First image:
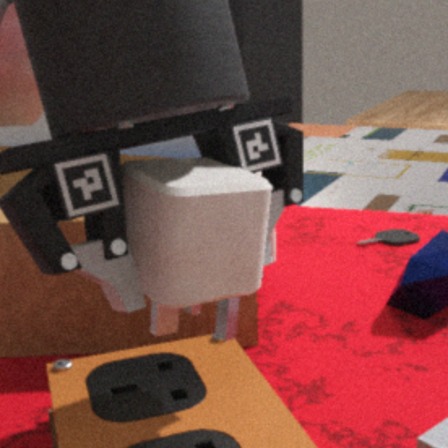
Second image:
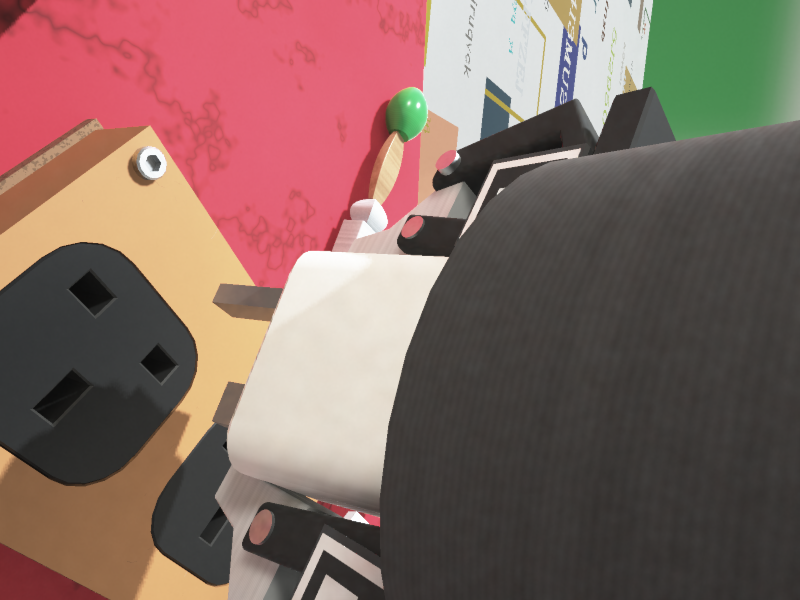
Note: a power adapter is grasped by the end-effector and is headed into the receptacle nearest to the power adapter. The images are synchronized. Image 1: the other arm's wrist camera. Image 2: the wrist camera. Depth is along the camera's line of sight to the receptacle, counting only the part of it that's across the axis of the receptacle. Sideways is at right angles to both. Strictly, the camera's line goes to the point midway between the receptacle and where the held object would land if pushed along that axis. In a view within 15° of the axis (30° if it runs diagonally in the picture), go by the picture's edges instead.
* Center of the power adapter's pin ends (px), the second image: (239, 367)
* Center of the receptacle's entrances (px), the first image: (145, 384)
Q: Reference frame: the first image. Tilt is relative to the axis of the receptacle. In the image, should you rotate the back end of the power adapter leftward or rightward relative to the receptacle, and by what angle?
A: Leftward, 7°
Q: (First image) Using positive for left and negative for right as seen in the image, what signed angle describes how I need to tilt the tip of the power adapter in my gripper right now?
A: -7°
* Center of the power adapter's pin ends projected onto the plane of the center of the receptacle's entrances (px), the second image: (167, 348)
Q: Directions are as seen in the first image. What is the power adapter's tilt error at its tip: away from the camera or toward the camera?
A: The tip is off by 2° away from the camera.
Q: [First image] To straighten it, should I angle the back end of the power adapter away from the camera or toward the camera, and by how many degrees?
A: Away from the camera, 2 degrees
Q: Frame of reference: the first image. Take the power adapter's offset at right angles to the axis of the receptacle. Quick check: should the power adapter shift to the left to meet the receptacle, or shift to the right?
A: It should shift to the left.
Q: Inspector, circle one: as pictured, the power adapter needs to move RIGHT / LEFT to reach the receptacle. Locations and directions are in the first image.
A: Left
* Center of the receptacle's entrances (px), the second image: (93, 366)
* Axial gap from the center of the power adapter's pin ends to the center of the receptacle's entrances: 23.4 mm
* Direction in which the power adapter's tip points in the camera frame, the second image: [-0.90, -0.08, 0.42]
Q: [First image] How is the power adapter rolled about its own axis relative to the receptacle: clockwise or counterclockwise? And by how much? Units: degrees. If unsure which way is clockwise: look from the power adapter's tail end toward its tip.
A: Counterclockwise, 16°
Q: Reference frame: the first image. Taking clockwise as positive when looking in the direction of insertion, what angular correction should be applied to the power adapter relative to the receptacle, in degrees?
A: 16°
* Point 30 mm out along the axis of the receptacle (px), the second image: (191, 399)
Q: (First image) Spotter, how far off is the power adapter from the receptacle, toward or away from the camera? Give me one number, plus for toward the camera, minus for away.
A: +7.0 mm
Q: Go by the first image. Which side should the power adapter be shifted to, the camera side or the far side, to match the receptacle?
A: The far side, 7.0 mm.
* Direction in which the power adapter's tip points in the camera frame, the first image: [-0.11, 0.94, 0.33]
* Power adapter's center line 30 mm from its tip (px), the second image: (371, 389)
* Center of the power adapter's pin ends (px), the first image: (183, 328)
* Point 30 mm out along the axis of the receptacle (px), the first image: (138, 306)
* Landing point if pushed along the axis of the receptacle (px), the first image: (187, 389)
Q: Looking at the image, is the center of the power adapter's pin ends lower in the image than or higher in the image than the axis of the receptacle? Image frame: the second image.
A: Higher
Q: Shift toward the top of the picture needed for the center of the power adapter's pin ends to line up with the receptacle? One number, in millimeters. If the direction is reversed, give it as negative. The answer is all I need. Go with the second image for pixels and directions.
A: -7.8
